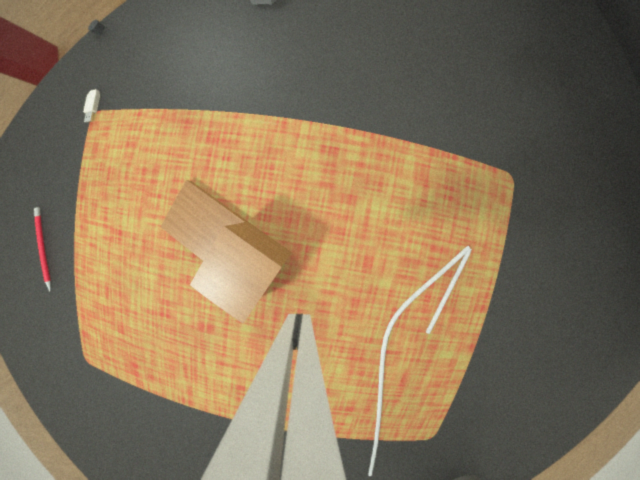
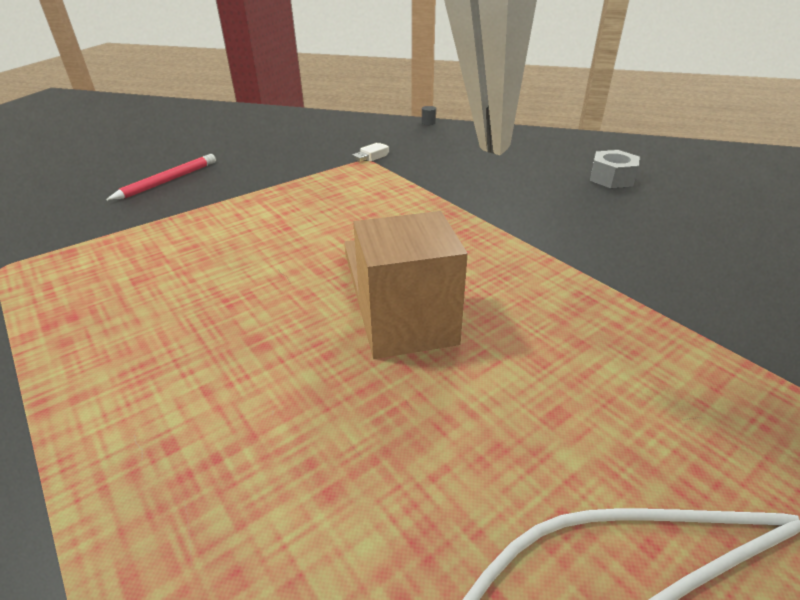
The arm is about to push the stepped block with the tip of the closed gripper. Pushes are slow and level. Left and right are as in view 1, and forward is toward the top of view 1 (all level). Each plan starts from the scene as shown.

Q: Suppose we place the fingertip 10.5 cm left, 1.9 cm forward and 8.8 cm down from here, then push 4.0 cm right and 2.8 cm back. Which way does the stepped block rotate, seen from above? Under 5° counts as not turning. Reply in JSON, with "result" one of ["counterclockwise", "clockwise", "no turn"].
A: {"result": "counterclockwise"}

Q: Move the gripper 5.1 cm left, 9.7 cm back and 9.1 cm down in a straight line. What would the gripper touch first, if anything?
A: Nothing

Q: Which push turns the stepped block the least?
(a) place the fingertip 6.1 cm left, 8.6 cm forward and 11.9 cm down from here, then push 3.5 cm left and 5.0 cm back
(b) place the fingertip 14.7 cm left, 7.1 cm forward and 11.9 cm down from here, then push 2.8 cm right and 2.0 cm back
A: (b)

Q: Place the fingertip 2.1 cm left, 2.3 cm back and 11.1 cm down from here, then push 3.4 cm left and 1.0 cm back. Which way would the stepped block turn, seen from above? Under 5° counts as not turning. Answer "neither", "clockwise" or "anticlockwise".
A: clockwise

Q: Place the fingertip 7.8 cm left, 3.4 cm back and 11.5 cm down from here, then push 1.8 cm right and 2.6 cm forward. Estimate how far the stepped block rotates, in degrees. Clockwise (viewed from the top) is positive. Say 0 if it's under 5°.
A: -10
